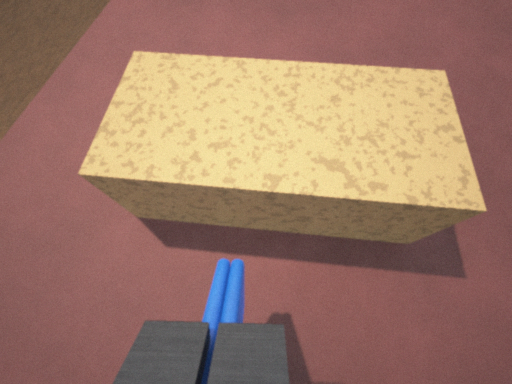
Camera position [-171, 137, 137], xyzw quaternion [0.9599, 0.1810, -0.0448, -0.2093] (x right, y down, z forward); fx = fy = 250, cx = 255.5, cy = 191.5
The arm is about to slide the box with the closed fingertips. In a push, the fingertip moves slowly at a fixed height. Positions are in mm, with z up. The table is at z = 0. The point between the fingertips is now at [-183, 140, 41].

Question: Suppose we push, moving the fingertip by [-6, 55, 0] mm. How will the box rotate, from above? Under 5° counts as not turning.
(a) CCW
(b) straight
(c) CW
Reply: b

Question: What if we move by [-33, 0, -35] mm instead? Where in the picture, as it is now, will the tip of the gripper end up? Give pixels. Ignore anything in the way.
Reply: [178, 264]

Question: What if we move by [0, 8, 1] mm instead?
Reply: [240, 262]

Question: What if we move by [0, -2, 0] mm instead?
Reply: [229, 288]
